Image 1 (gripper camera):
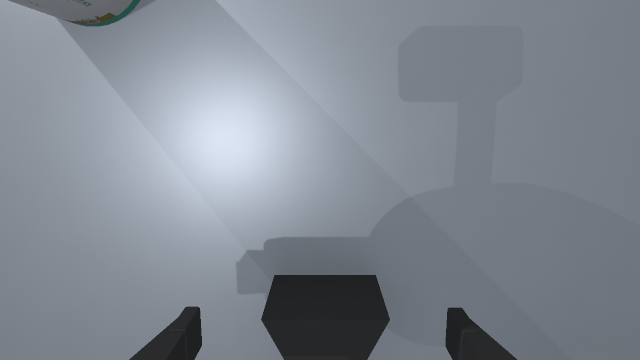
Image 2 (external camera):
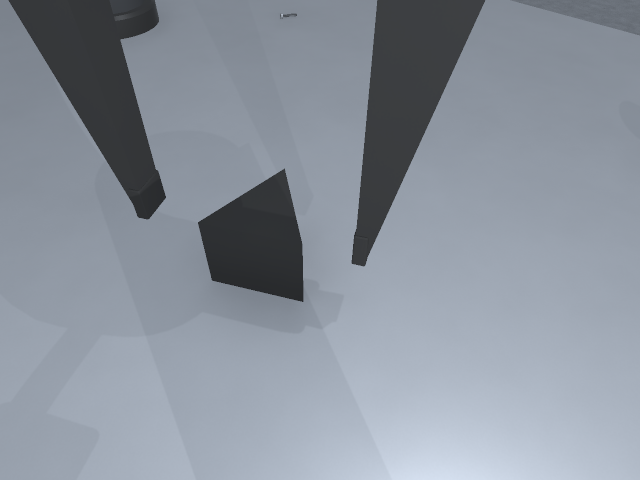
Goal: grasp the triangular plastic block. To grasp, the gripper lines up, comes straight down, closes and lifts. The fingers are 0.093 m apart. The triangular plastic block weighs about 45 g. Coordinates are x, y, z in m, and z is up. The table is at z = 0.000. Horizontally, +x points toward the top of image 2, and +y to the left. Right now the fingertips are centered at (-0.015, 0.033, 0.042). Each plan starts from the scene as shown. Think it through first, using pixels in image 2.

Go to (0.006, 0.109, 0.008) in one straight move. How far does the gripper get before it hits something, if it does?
Path of the gripper's tip: (252, 228) to (117, 245)
Height above the table: 0.042 m to 0.008 m
After 0.025 m, a finger hits the triangular plastic block at (302, 258).
Answer: About 0.025 m

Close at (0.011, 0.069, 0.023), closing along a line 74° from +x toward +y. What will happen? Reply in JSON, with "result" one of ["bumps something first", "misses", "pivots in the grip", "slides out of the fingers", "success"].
Open fingertips: (109, 201) and (275, 237)
Their height above the table: 0.023 m
Way in: a finger hits the triangular plastic block at (278, 222).
Answer: {"result": "bumps something first"}

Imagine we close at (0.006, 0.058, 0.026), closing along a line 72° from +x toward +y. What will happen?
Open fingertips: (128, 200) and (296, 242)
Their height above the table: 0.026 m
Way in: a finger hits the triangular plastic block at (296, 219).
Answer: A finger hits the triangular plastic block on the way in.
